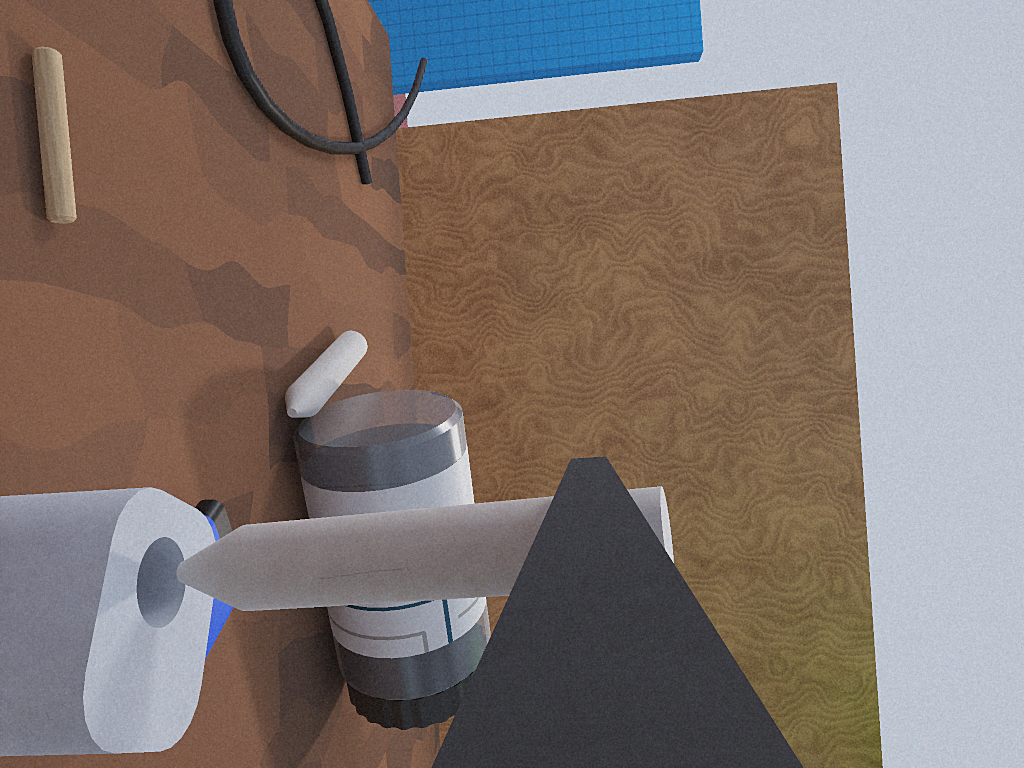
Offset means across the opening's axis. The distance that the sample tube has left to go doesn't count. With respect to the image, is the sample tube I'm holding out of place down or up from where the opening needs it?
up
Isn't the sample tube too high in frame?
Yes
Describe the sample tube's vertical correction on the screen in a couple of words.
Move it down
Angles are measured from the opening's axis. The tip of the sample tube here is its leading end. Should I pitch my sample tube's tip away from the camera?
No.
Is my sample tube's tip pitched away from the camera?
Yes.
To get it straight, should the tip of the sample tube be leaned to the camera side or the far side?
Lean it 9.7° to the camera side.
